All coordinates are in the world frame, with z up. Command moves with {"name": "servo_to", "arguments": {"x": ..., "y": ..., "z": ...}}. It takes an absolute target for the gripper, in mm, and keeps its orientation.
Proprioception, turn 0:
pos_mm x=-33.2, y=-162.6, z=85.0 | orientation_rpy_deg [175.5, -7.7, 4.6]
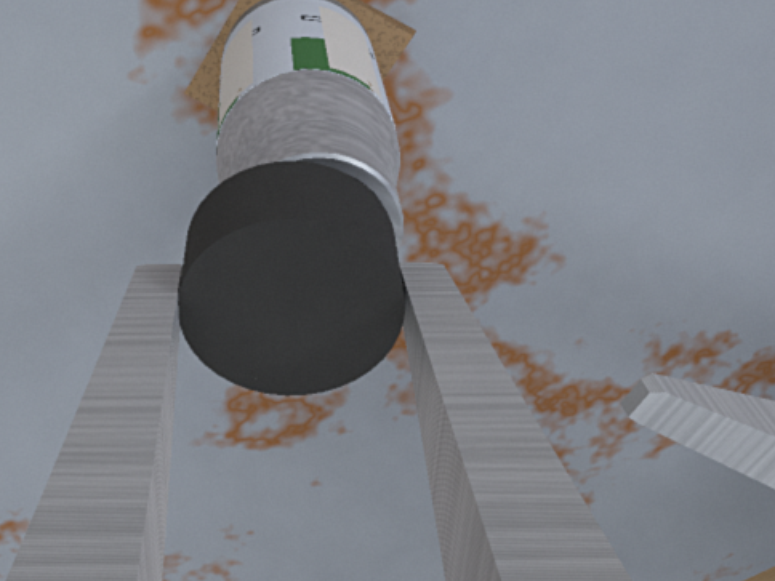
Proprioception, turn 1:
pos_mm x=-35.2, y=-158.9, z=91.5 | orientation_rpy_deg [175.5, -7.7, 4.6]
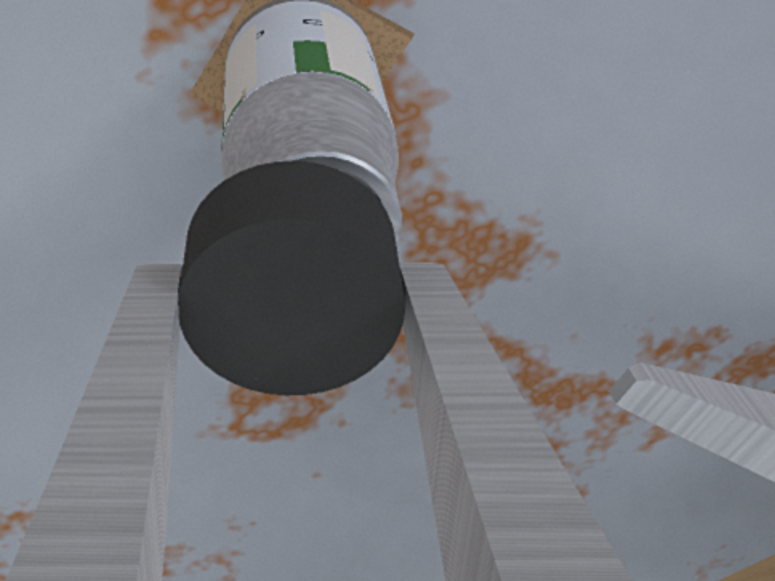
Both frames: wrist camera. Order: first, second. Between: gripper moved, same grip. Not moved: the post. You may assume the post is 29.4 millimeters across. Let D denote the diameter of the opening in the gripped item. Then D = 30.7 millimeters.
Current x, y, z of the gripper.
x=-35.2, y=-158.9, z=91.5
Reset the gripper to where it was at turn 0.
{"name": "servo_to", "arguments": {"x": -33.2, "y": -162.6, "z": 85.0}}
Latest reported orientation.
[175.5, -7.7, 4.6]
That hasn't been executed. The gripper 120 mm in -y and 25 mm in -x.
{"name": "servo_to", "arguments": {"x": -60.2, "y": -278.9, "z": 91.5}}
